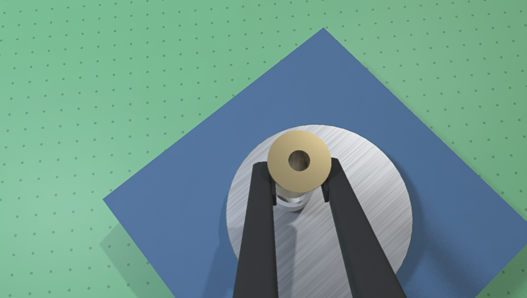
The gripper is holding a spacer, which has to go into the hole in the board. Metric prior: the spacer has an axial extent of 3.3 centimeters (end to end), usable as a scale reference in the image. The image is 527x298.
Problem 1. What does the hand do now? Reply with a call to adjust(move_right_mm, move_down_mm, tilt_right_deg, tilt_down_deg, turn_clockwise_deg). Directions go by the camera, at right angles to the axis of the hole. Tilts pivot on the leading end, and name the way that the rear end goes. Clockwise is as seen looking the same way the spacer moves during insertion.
adjust(0.1, 0.0, -1, -1, 0)
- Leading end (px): (292, 179)
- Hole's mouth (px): (291, 184)
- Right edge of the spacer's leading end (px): (311, 179)
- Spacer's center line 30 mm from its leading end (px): (298, 162)
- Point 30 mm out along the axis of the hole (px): (295, 167)

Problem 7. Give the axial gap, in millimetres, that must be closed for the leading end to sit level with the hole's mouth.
Unclear from nearly end-on: roughly 6 to 25 mm. A side view would help.
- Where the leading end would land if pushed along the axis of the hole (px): (291, 184)
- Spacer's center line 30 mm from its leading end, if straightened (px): (296, 160)
